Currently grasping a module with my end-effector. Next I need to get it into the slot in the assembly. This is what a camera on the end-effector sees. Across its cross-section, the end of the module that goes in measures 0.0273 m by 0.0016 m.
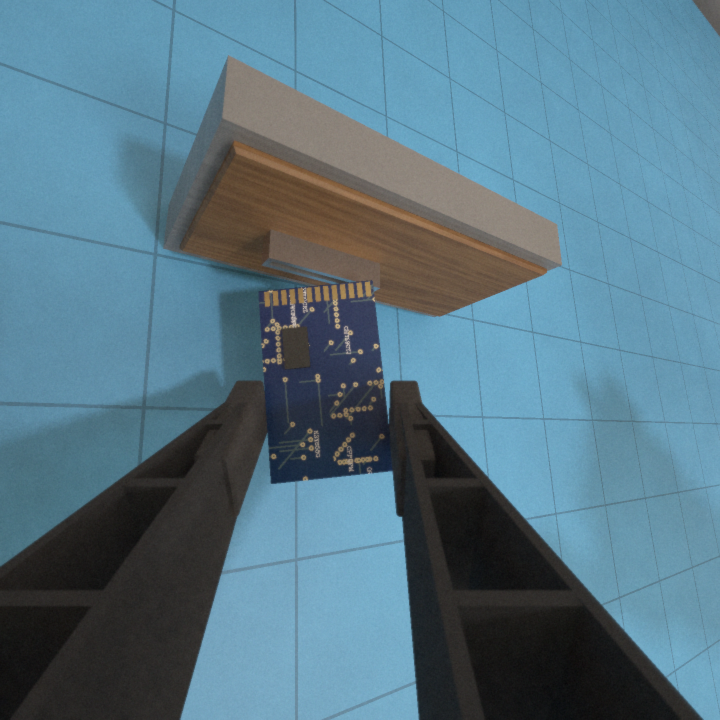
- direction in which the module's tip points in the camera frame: [-0.10, -0.98, 0.17]
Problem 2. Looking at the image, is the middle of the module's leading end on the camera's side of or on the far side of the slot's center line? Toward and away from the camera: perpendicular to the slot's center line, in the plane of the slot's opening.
camera's side
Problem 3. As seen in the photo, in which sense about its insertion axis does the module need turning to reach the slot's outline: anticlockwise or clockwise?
clockwise
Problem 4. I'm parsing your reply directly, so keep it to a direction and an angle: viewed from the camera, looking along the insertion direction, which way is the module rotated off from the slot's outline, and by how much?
counterclockwise 34°
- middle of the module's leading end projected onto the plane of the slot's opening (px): (316, 275)
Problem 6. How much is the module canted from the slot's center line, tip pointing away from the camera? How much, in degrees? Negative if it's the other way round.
-4
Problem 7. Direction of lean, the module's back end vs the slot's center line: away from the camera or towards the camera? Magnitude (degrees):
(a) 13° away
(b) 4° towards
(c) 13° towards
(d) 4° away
d
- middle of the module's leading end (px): (315, 286)
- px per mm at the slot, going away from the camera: 1.7
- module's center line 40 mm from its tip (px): (331, 456)
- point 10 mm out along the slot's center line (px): (323, 316)
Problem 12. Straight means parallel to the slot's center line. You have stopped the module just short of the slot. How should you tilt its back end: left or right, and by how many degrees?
Left, 6°
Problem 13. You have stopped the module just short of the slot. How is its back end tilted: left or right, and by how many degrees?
Right, 6°
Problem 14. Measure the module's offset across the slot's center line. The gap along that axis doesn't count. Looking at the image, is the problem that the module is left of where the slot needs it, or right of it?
It's left of it.
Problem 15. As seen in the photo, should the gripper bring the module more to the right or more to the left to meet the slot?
It should bring it more to the right.
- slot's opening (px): (324, 277)
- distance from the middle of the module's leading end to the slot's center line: 2.2 mm
